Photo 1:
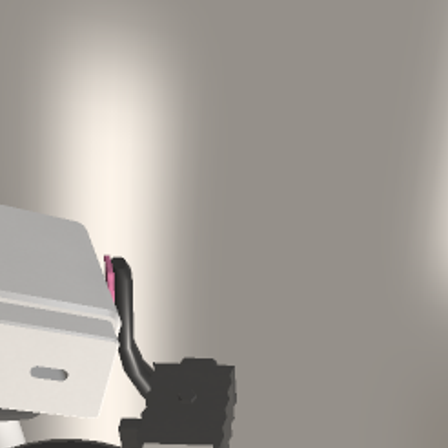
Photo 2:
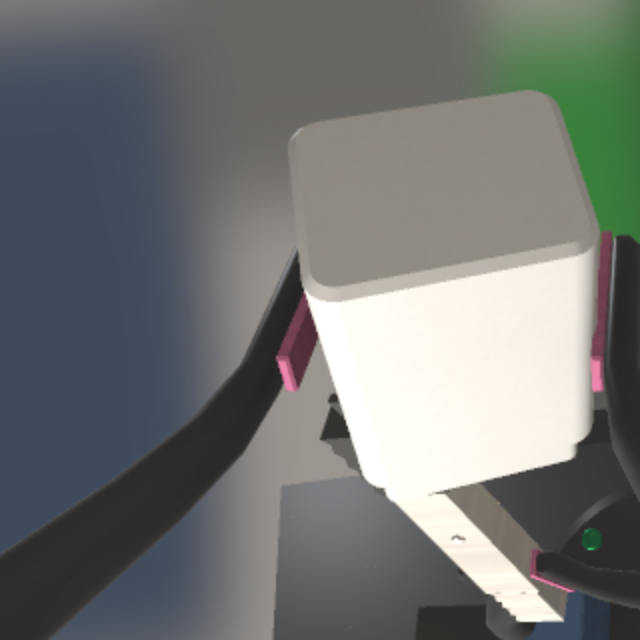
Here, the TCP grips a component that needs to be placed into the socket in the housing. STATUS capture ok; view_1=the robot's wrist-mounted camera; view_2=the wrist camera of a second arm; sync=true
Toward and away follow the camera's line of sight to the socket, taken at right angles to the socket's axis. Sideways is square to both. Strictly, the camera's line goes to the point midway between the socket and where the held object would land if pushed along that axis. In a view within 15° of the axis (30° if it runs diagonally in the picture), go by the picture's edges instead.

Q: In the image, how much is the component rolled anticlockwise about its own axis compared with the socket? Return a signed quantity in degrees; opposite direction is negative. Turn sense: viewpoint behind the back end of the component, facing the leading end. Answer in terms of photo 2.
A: 22
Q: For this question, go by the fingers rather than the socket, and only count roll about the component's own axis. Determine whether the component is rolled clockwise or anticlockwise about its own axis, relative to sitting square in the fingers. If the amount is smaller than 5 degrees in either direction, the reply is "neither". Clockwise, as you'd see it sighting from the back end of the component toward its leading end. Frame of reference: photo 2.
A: neither
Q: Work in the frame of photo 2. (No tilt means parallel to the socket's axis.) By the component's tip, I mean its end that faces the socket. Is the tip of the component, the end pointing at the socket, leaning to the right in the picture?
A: No
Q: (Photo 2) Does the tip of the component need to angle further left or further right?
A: Further right
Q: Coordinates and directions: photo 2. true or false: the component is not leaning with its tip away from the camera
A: false
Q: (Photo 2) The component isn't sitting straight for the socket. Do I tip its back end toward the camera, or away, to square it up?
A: Away
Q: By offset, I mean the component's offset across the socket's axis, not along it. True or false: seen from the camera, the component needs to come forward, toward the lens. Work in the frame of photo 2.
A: True
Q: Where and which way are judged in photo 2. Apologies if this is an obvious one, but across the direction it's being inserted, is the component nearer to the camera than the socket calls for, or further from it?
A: further
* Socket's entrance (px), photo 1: (49, 373)
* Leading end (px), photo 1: (199, 362)
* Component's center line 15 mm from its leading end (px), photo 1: (186, 429)
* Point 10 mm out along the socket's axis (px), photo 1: (59, 411)
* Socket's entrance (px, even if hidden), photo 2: (472, 414)
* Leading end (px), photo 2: (345, 396)
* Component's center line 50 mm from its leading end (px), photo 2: (501, 558)
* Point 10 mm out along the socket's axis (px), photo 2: (478, 459)
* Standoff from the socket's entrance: 20.5 mm
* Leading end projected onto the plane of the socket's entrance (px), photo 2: (316, 303)
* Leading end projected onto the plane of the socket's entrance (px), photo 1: (166, 287)
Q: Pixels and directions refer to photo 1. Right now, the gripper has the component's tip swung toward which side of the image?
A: Right
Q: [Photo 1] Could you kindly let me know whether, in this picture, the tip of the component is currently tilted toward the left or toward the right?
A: The tip is tilted toward the right.
